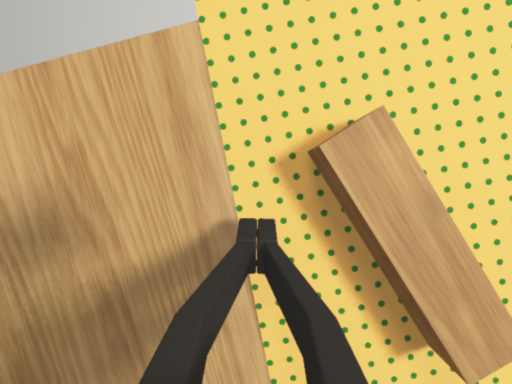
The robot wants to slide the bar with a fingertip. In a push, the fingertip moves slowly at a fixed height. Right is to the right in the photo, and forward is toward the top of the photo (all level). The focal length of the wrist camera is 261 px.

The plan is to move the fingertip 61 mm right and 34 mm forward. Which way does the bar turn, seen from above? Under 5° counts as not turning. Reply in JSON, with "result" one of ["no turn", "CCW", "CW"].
{"result": "CW"}

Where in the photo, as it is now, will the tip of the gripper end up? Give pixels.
(367, 172)

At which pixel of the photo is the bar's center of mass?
(409, 242)

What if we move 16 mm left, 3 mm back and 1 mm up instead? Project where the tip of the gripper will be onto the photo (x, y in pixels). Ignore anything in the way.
(227, 238)

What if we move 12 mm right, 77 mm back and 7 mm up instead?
(278, 375)

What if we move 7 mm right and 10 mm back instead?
(269, 251)

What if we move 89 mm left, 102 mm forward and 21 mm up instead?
(61, 21)
